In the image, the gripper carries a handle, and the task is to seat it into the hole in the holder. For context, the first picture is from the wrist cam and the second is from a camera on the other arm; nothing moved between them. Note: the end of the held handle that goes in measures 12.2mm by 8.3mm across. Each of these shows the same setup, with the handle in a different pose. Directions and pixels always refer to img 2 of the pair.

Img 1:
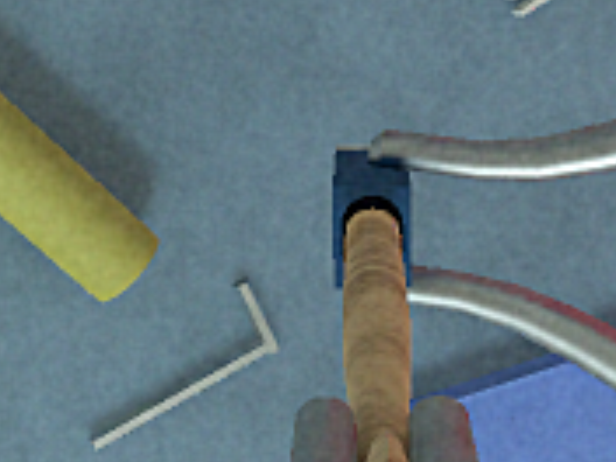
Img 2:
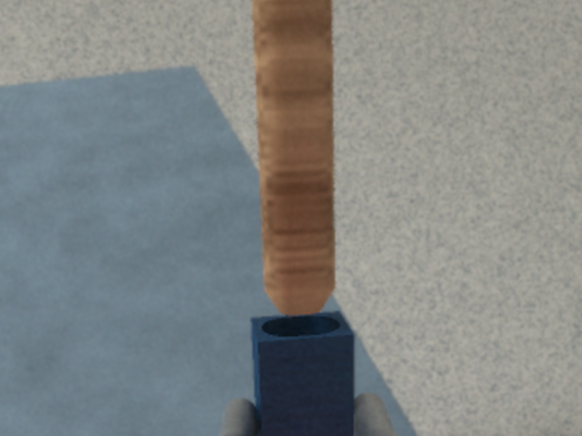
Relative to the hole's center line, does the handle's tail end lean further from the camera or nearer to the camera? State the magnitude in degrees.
0°

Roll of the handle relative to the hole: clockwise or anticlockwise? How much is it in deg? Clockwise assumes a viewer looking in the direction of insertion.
0°
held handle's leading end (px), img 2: [300, 310]
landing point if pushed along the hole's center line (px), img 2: [300, 325]

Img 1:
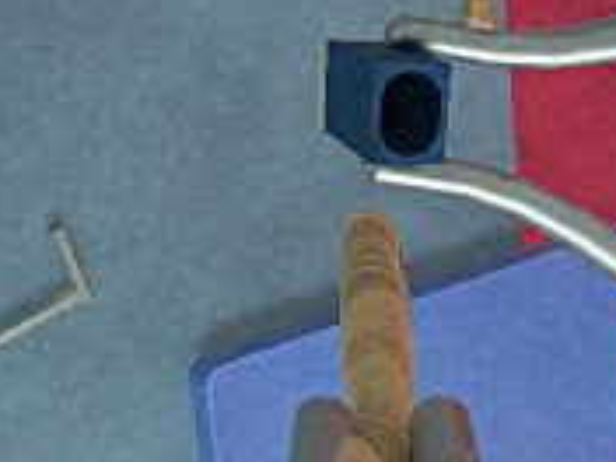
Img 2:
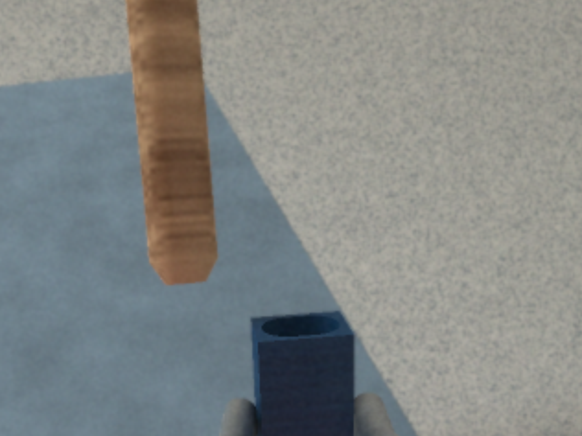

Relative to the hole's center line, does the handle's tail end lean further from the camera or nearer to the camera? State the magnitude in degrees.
further, 13°

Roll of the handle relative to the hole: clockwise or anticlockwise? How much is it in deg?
anticlockwise, 17°
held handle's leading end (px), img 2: [185, 282]
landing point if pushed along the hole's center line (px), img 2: [188, 321]

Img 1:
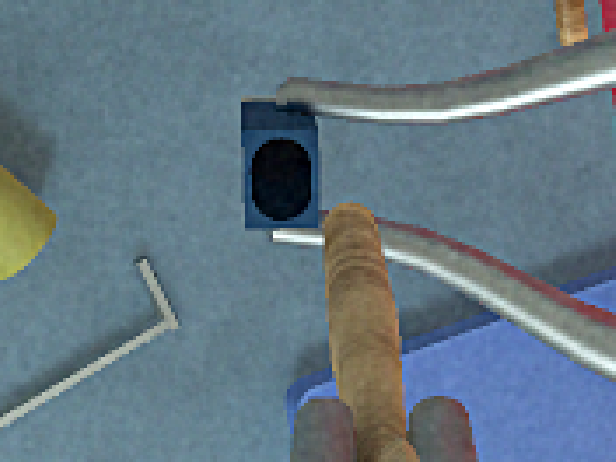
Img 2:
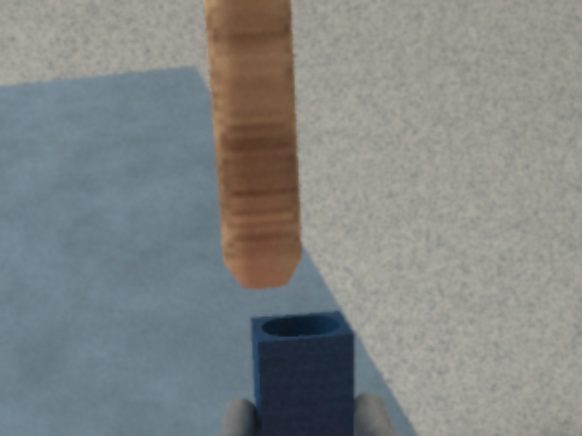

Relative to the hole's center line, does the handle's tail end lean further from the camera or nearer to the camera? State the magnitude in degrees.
further, 2°

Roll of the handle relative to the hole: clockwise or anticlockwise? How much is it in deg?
0°
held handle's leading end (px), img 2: [264, 284]
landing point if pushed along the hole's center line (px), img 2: [267, 350]

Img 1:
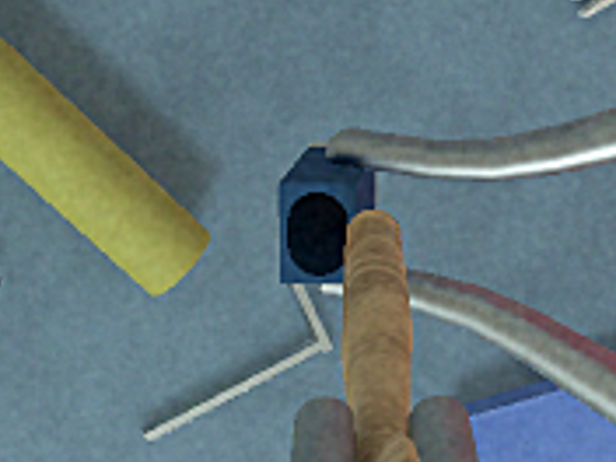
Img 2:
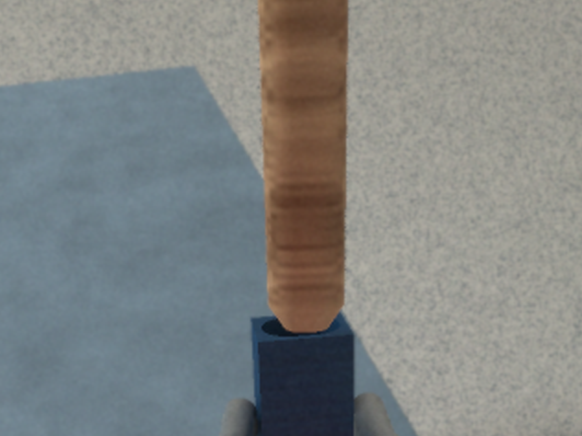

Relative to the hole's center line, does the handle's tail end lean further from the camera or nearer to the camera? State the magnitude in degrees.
nearer, 5°

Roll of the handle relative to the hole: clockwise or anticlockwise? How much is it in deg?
clockwise, 5°
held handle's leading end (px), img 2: [306, 325]
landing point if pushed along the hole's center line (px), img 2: [306, 344]
